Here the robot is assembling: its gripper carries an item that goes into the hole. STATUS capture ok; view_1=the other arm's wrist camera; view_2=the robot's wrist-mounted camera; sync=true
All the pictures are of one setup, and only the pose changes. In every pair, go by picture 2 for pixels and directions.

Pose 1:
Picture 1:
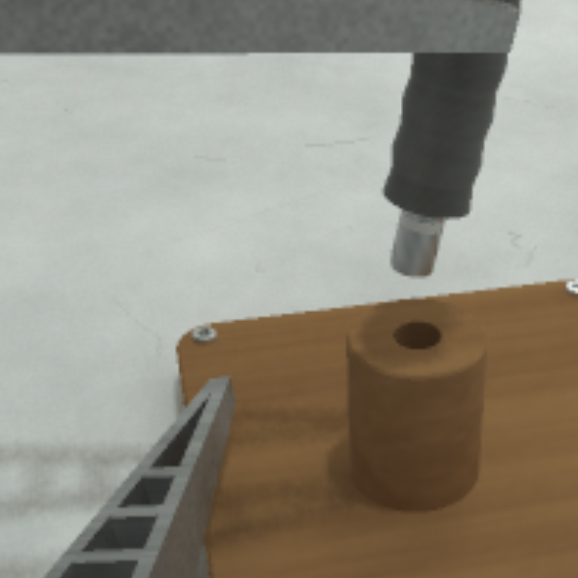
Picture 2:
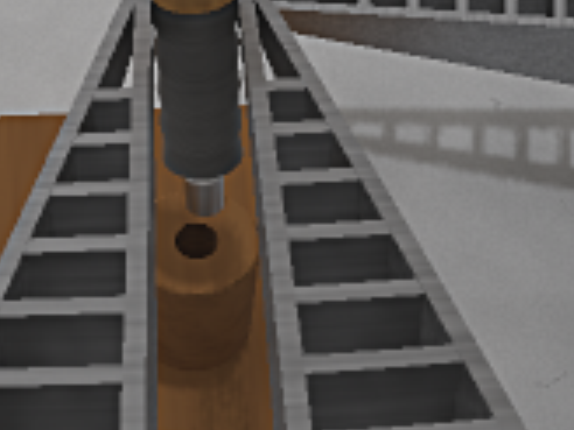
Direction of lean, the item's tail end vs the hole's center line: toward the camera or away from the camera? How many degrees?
away, 11.7°
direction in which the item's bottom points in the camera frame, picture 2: [0.09, 0.82, 0.56]

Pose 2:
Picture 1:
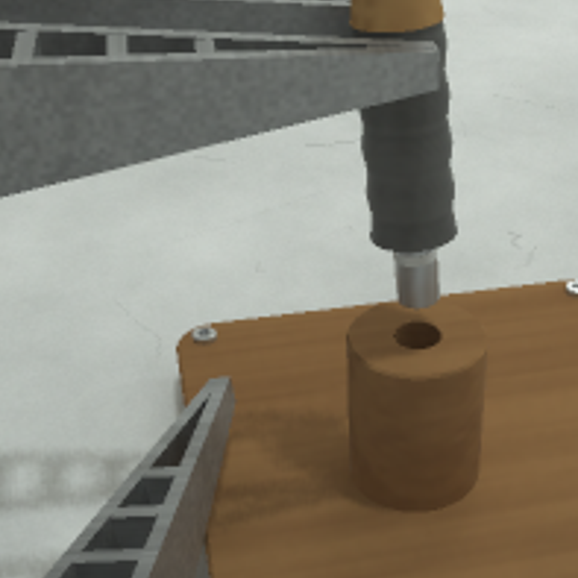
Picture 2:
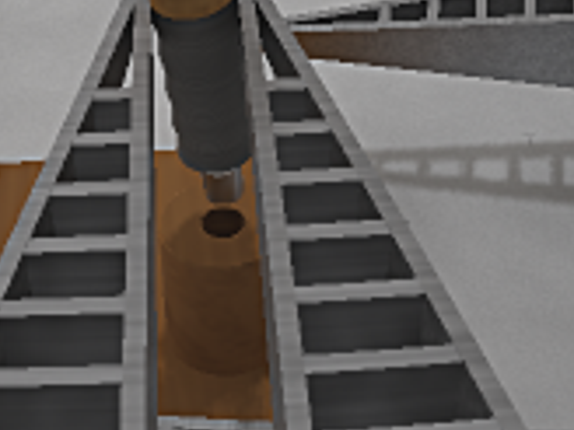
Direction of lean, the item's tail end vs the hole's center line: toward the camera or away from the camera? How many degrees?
toward, 4.2°
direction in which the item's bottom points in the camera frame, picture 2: [0.18, 0.77, 0.61]

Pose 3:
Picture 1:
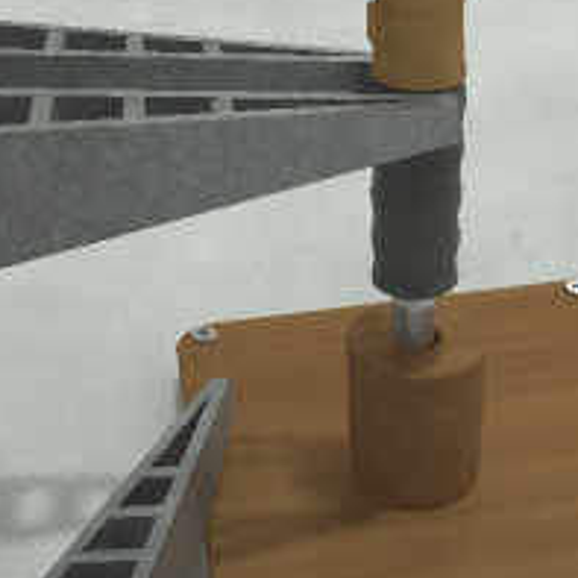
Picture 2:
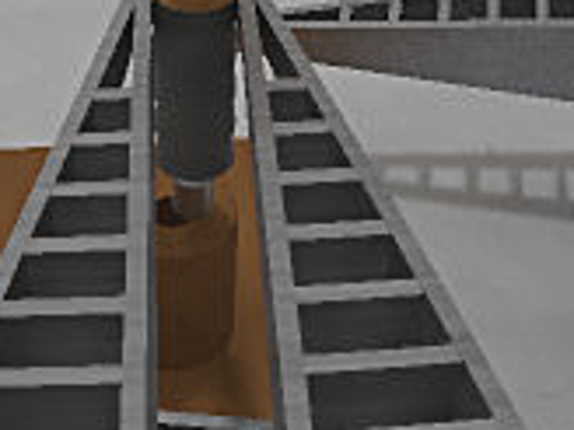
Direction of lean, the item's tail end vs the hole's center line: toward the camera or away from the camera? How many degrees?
0.0°
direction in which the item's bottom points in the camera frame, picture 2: [0.04, 0.84, 0.55]

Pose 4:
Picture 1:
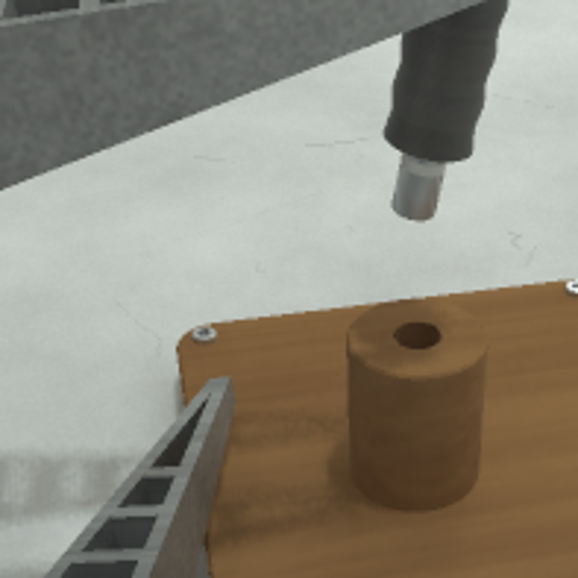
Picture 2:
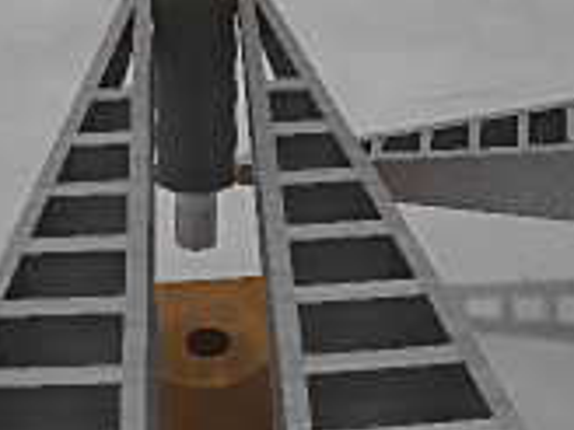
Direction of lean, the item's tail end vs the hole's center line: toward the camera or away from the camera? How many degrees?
away, 10.1°
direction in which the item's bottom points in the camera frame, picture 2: [0.03, 0.96, 0.27]

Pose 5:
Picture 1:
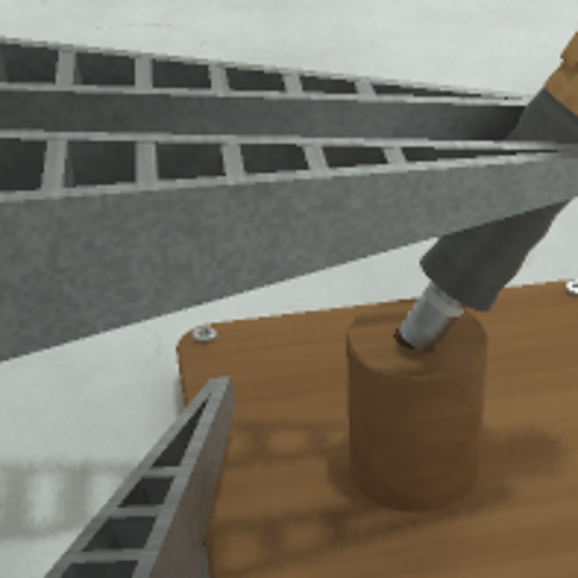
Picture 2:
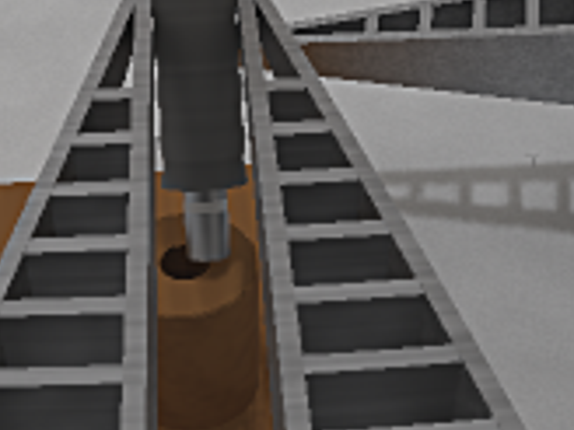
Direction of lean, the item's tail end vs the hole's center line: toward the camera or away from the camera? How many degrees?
away, 32.4°
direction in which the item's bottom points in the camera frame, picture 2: [0.06, 1.00, 0.03]
